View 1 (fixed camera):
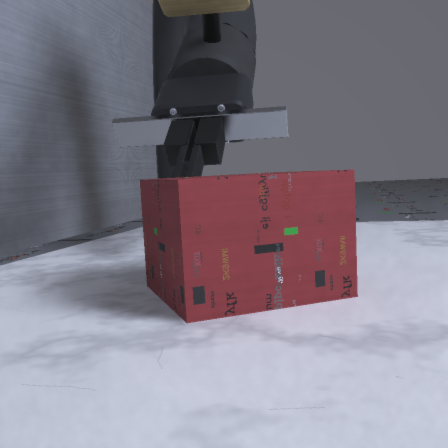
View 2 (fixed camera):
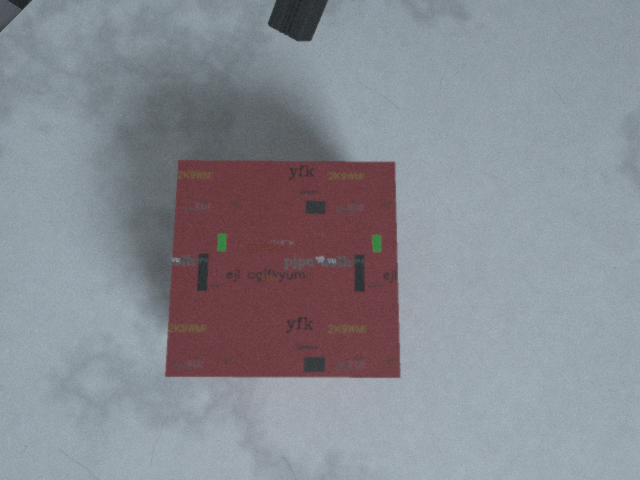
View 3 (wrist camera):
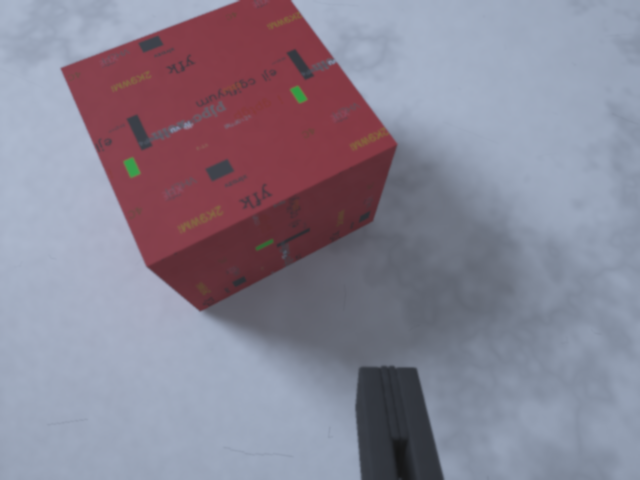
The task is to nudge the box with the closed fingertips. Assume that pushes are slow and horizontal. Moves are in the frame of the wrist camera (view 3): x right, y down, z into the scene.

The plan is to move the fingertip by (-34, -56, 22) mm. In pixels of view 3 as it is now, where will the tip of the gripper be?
(257, 168)

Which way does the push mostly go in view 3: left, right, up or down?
up

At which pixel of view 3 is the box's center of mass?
(238, 155)

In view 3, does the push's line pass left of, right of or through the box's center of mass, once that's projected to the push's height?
Through it

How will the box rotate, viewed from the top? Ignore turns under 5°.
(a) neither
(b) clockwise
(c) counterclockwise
a

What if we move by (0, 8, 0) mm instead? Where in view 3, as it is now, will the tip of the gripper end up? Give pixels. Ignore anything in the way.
(384, 418)

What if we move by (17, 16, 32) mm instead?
(422, 403)

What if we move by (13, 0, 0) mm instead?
(440, 386)
